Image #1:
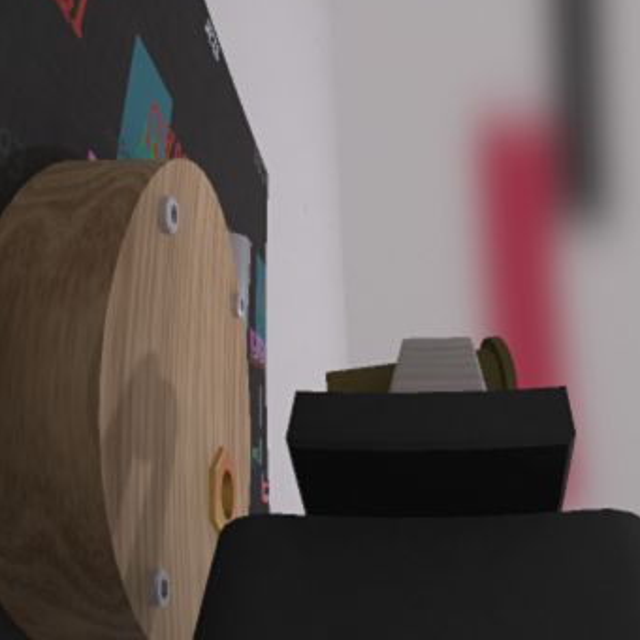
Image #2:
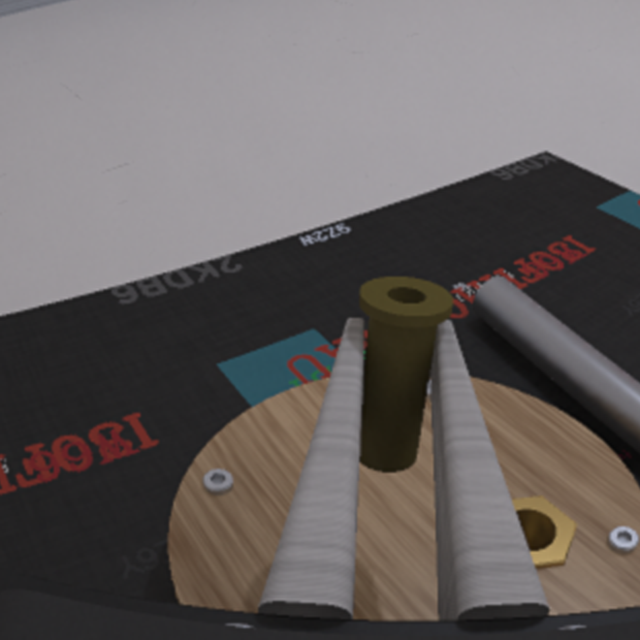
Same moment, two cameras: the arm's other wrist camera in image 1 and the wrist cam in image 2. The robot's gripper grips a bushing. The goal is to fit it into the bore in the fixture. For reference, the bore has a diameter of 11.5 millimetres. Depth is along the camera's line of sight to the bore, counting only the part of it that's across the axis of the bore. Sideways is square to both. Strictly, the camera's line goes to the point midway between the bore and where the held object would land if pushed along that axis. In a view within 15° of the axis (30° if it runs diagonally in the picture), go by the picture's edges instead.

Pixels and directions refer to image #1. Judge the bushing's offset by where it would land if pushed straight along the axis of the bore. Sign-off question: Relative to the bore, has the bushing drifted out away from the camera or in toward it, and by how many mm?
In toward the camera, 24.1 mm

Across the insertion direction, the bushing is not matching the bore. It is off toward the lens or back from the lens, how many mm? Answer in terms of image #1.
Toward the lens, 24.1 mm.

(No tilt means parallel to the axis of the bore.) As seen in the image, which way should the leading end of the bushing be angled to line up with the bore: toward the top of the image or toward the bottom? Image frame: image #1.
top

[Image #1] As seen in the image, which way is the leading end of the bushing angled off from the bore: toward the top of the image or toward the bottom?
bottom

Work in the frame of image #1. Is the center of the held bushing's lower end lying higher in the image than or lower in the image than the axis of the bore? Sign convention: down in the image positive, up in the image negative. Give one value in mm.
-18.6

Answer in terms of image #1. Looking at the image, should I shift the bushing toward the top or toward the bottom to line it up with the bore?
Shift it toward the bottom of the image.

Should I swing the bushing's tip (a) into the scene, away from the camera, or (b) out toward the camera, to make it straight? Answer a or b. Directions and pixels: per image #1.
a

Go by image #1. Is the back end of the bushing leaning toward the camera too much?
No
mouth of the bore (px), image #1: [227, 494]
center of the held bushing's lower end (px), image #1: [331, 402]
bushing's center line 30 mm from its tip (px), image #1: [490, 376]
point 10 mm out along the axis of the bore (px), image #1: [274, 495]
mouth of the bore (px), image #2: [528, 529]
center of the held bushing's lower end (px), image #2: [385, 453]
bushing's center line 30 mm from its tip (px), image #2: [405, 308]
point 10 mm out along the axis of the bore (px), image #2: [537, 500]
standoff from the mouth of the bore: 24.7 mm
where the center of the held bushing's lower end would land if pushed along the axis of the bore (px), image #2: [377, 532]
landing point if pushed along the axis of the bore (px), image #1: [196, 401]
